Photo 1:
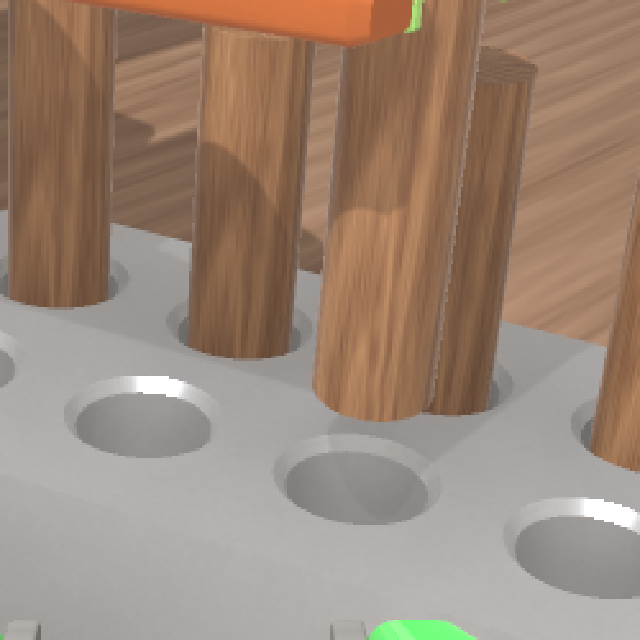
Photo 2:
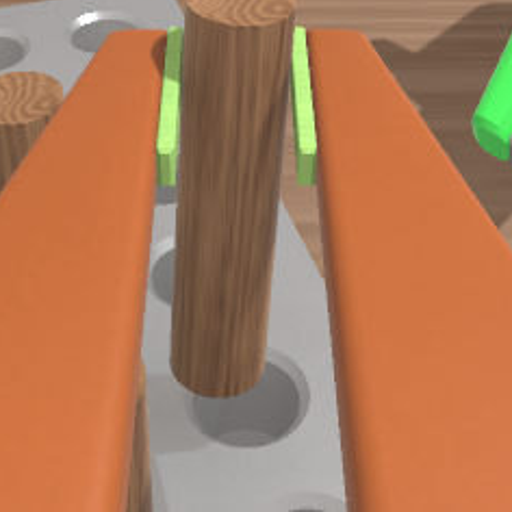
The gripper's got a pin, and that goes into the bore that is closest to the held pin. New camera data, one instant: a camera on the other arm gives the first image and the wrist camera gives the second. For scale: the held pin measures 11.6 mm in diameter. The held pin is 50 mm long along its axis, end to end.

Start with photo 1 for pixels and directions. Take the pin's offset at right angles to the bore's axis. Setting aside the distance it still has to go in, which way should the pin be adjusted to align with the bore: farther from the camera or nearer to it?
Nearer
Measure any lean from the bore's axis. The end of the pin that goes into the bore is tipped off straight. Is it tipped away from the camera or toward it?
away
